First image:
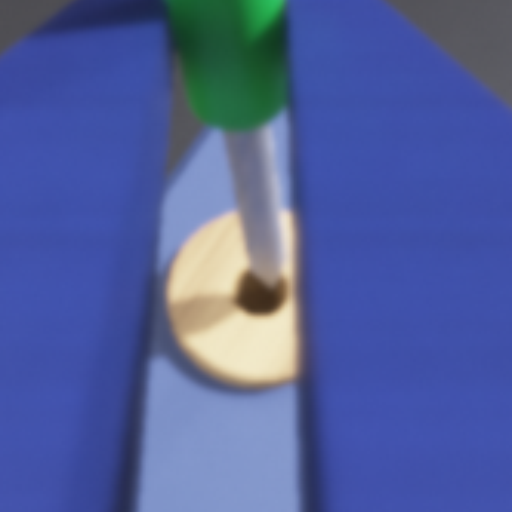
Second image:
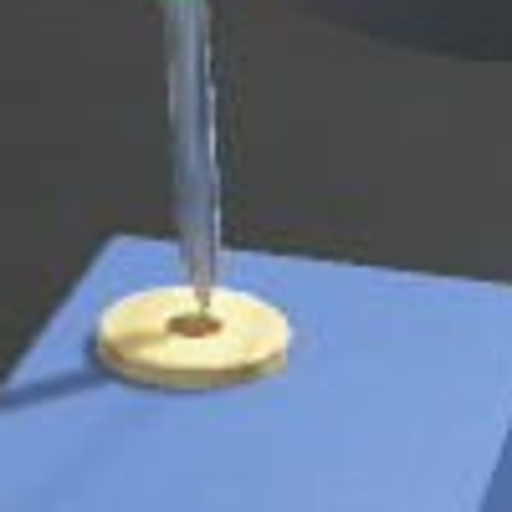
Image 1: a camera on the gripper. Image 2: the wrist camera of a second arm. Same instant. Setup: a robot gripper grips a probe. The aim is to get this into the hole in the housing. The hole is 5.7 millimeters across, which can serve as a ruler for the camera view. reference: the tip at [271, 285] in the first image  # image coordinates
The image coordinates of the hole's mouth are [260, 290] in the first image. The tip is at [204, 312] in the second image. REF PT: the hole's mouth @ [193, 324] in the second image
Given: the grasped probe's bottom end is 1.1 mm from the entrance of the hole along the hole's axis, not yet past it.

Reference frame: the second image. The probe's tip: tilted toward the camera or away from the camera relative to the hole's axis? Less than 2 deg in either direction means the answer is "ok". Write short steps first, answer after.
If it were straight, the probe would be seen about 66° from end-on
It's seen about 66° from end-on
Its top leans 66 - 66 = 0°
Answer: ok

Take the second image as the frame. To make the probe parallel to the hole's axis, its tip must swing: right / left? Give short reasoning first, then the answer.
Tip at [204, 312]
30 mm back along its center line: [184, 15]
If it were straight, that would be at [213, 15]
The difference has a component of 28.8 px left
At about 10.84 px/mm, that's 28.8 / 10.84 = 2.7 mm
Its top leans asin(2.7 / 30) = 5° that way, so its tip points right
Answer: left
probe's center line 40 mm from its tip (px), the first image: [232, 48]
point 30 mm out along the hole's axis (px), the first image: [261, 137]
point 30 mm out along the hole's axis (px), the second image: [201, 28]
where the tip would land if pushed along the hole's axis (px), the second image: [204, 323]
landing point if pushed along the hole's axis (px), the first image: [271, 290]
